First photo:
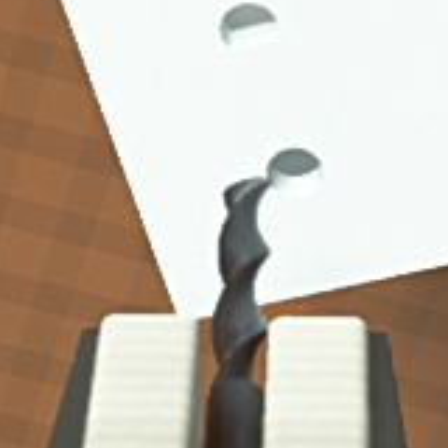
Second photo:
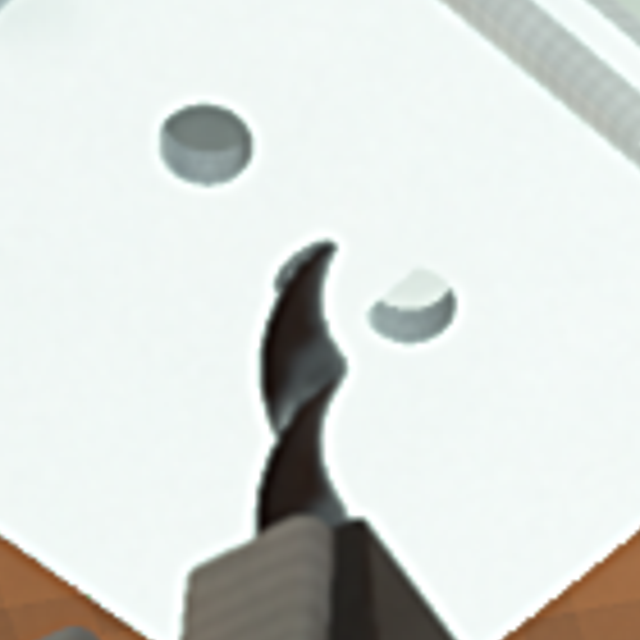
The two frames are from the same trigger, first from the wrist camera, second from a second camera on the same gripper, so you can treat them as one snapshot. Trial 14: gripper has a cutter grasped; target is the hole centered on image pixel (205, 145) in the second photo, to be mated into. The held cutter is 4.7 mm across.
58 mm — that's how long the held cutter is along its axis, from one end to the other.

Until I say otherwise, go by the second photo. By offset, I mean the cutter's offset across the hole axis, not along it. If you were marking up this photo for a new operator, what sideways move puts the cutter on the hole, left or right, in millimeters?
Left, 5.7 mm
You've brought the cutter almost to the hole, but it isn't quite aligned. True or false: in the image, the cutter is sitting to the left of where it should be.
False
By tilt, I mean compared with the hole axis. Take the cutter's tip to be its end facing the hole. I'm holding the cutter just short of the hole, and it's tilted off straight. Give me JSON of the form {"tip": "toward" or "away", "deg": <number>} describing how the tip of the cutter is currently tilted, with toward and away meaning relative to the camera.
{"tip": "toward", "deg": 2.5}
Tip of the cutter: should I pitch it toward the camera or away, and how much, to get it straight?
Away, 2.5°
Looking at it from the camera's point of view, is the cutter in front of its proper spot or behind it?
behind
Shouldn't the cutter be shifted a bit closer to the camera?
Yes
